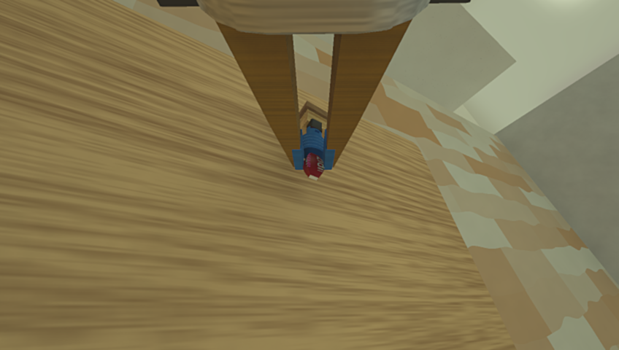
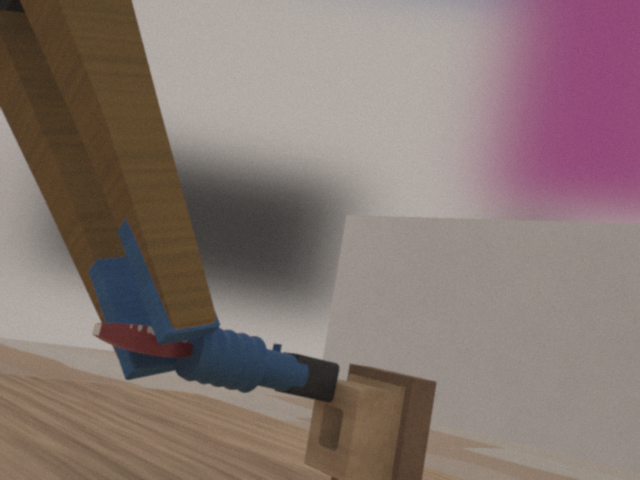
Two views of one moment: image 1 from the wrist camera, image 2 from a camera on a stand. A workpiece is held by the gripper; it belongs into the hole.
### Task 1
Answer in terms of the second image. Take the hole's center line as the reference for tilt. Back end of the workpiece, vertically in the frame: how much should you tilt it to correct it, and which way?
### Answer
4°, down
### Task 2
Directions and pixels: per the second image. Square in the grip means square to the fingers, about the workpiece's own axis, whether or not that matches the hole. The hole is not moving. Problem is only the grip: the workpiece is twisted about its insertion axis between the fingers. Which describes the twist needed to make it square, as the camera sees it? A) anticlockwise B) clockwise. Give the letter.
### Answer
A
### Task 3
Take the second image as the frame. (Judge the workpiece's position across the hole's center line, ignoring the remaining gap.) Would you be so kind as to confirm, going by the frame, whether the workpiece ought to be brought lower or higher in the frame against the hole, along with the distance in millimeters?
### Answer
Lower, 12.2 mm
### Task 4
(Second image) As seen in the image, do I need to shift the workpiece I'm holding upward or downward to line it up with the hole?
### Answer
downward
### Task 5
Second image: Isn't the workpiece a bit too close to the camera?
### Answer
No
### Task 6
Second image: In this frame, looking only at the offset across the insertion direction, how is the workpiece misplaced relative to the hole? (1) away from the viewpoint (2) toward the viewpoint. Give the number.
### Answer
1
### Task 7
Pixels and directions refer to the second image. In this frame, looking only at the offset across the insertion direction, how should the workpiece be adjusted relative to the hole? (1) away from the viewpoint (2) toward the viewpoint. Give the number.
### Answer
2
